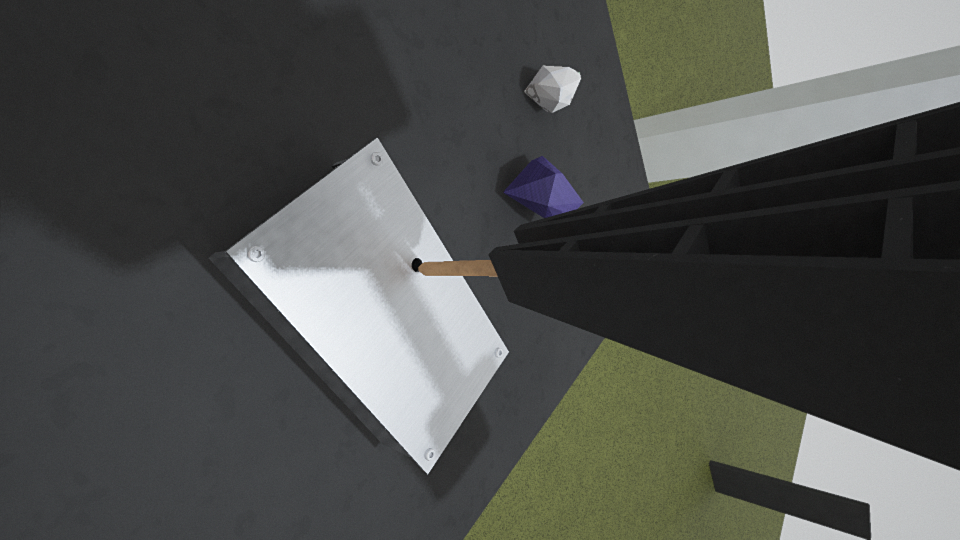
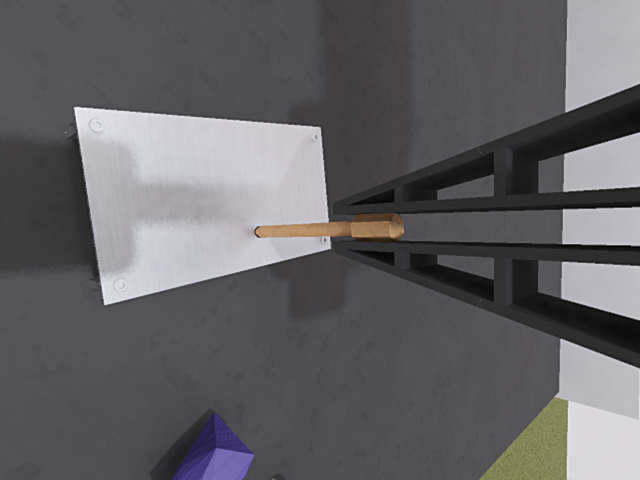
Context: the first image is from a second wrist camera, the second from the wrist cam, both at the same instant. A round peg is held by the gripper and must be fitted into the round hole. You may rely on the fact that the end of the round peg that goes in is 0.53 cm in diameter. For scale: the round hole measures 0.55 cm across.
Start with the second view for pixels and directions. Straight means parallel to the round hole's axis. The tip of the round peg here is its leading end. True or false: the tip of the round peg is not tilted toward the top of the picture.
True

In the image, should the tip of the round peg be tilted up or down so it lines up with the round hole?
up

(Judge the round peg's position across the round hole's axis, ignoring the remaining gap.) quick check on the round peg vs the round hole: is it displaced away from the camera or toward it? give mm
toward the camera, 1.8 mm

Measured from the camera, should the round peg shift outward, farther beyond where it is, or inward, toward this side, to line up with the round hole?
Outward

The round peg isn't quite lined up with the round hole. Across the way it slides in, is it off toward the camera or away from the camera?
toward

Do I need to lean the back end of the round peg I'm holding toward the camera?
Yes.
